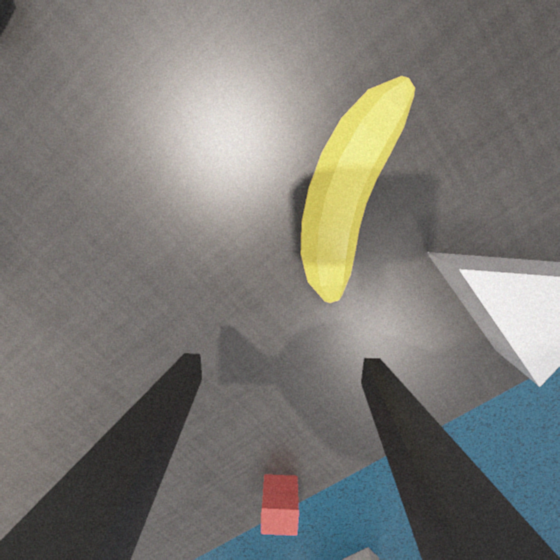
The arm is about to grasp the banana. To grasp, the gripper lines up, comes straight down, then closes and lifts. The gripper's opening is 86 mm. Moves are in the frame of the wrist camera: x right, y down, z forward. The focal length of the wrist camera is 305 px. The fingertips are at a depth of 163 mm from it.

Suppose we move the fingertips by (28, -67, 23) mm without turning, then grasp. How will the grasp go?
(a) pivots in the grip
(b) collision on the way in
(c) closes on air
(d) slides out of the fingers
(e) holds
e
